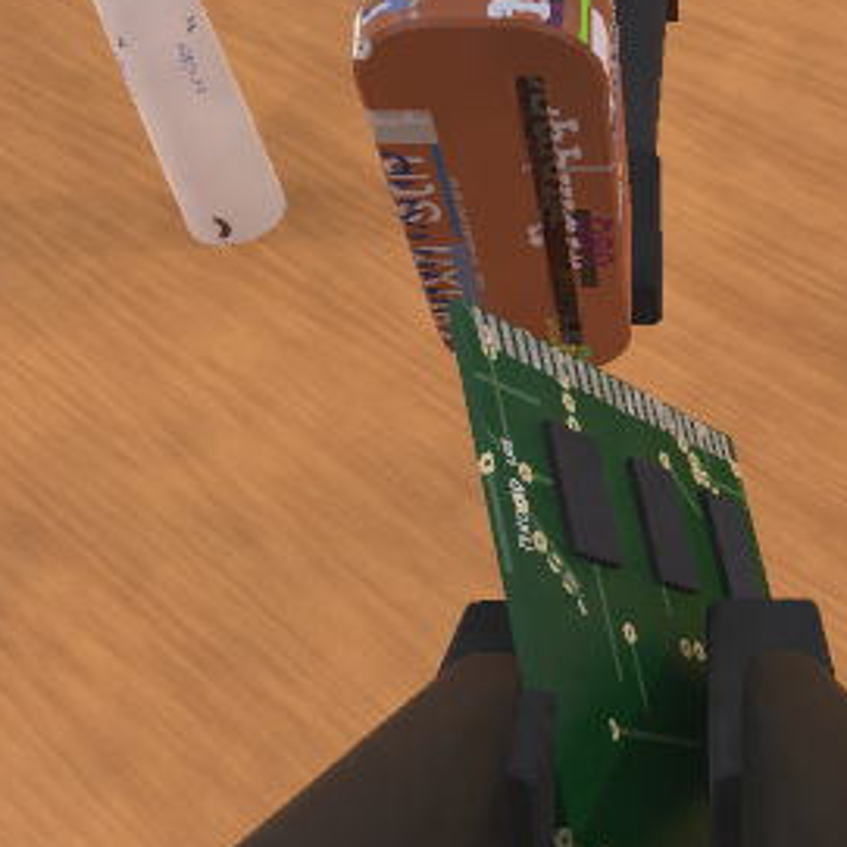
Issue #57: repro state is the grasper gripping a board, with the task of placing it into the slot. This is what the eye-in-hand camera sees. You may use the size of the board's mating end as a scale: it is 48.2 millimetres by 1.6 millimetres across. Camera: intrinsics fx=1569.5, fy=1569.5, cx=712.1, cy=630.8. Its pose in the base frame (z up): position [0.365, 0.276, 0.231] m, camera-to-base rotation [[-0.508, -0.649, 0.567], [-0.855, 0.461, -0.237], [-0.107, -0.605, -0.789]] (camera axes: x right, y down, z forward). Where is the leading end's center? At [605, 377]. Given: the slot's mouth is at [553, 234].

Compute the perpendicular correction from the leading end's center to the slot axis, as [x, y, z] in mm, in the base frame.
[0.9, 4.8, 4.8]
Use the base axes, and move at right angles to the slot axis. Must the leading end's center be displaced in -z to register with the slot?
No
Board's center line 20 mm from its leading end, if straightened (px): [604, 564]
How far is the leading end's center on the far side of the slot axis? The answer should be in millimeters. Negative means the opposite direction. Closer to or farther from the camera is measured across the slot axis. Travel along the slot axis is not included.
4.1
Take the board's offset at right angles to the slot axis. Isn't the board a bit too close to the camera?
No
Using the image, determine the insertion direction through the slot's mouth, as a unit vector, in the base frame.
[0.79, -0.50, 0.34]
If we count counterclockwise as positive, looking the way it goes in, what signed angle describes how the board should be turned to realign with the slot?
-31.3°
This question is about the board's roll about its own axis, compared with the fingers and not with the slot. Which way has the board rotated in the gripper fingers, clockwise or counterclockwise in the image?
Counterclockwise
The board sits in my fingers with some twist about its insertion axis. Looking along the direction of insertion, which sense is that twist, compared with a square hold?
Counterclockwise
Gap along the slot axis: 13.7 mm
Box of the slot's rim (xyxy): [514, 79, 583, 348]
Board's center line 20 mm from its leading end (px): [648, 559]
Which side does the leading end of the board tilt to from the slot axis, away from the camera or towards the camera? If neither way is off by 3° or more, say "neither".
neither
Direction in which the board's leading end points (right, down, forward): [-0.23, -0.93, 0.29]
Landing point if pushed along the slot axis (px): [607, 257]
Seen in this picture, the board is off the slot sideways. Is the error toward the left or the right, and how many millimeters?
Toward the right, 5.4 mm
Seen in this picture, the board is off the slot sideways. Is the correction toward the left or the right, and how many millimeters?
Toward the left, 5.4 mm
